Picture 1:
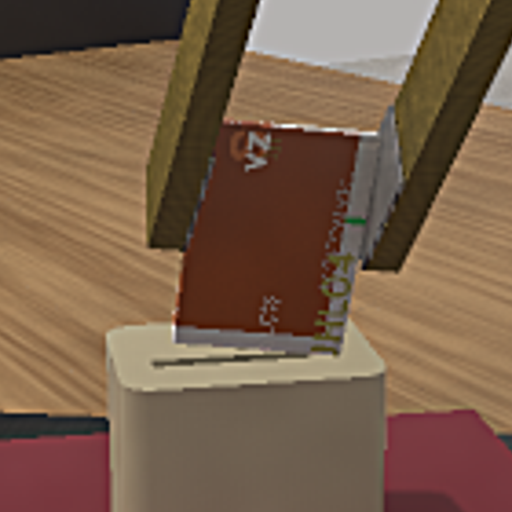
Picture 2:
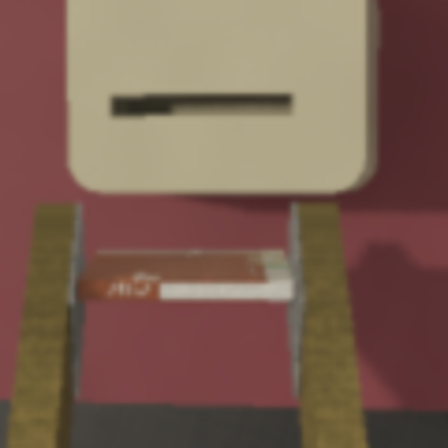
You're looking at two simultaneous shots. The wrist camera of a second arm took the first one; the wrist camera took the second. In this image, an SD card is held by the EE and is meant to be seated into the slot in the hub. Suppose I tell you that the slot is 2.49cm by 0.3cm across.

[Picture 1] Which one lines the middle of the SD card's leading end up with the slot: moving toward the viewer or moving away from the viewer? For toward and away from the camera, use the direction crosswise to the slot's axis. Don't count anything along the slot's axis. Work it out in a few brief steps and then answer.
Leading end at (255, 347), slot at (232, 359)
Gap along the axis ≈ 8.5 mm
Pushed straight in, it lands at (255, 404)
Its miss has a component of 45.4 px toward the viewer
Scale that way ≈ 2.3 px/mm
Offset = 45.4 / 2.3 = 19.7 mm
Final answer: away
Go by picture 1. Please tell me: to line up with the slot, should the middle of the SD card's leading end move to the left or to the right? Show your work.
Leading end at (255, 347), slot at (232, 359)
Gap along the axis ≈ 8.5 mm
Pushed straight in, it lands at (255, 404)
Its miss has a component of 23.0 px to the right
Scale that way ≈ 6.78 px/mm
Offset = 23.0 / 6.78 = 3.4 mm
Final answer: left
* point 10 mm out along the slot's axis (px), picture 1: (231, 296)
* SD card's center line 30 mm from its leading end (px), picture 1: (289, 140)
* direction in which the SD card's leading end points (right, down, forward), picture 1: [-0.10, 0.92, 0.38]
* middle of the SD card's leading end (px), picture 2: (189, 257)
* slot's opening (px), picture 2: (200, 105)
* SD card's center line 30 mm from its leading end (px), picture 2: (185, 288)
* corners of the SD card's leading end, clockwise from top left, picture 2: (97, 249), (282, 249), (282, 265), (97, 265)
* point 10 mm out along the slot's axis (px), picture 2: (188, 101)
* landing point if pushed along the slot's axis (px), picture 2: (200, 254)
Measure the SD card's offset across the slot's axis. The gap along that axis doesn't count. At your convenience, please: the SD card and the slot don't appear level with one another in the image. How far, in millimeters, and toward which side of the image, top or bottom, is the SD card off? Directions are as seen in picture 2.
Toward the bottom, 20.1 mm
